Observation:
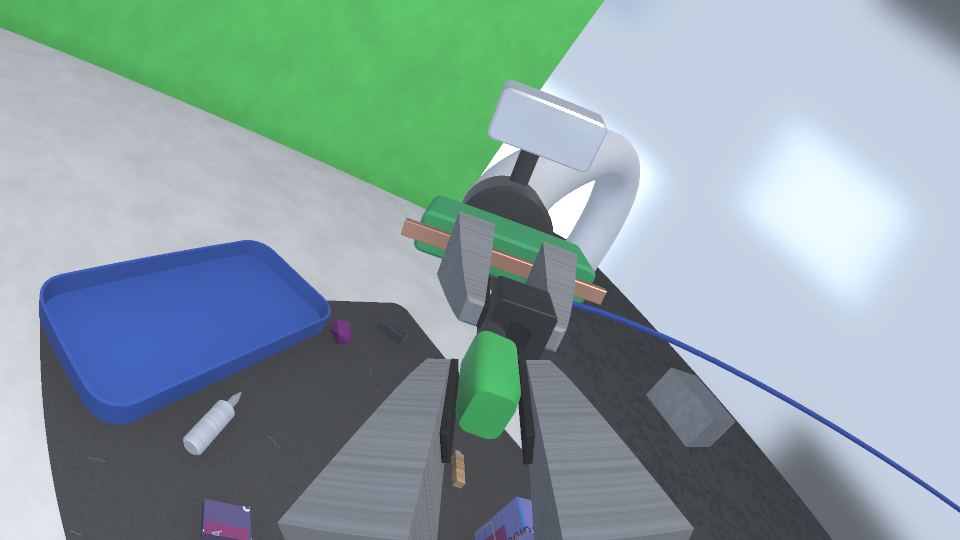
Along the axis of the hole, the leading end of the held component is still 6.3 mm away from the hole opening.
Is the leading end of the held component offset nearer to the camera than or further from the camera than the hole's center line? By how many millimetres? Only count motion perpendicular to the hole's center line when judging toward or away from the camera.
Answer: 4.8 mm nearer

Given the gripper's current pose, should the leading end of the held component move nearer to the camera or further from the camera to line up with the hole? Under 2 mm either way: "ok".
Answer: Further

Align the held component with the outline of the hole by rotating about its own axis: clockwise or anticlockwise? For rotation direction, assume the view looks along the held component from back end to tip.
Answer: Anticlockwise

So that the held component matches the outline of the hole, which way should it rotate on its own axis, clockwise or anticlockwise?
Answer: Anticlockwise
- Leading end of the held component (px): (488,337)
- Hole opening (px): (515,339)
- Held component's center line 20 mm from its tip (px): (488,368)
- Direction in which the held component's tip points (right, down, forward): [0.02, -0.33, 0.94]
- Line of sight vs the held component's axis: 28.2 degrees
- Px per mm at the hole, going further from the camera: 2.4
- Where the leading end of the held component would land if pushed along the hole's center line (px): (488,329)
